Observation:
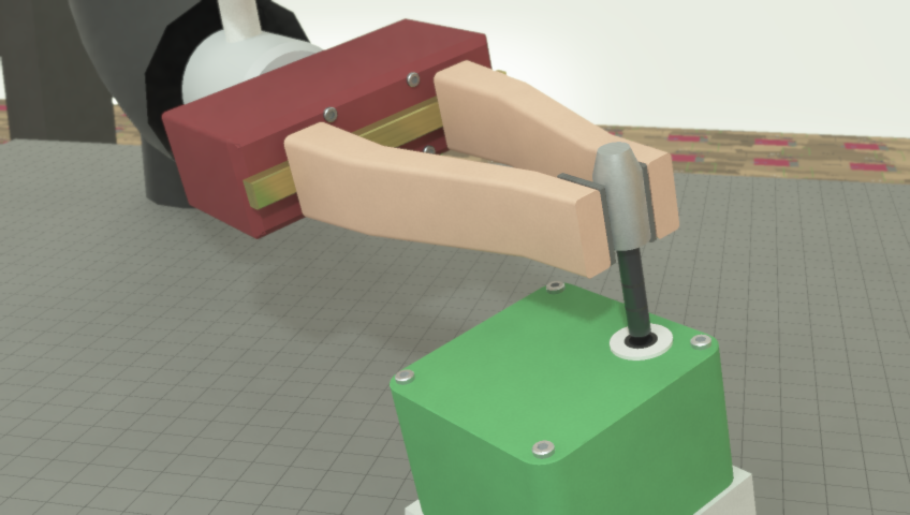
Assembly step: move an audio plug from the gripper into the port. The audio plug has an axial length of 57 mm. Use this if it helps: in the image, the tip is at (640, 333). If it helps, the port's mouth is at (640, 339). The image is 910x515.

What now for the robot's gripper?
It's lined up and straight, so slide it straight in.

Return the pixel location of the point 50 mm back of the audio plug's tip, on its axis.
(616, 171)

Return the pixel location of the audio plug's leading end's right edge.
(648, 332)

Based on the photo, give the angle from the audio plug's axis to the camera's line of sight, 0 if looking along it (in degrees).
59°

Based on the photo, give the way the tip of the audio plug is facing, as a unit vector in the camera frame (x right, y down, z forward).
[0.19, 0.88, 0.44]

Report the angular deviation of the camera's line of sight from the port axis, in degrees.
59°

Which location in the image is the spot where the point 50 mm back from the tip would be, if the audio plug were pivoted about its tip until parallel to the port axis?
(616, 171)

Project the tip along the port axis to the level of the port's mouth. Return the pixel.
(641, 339)
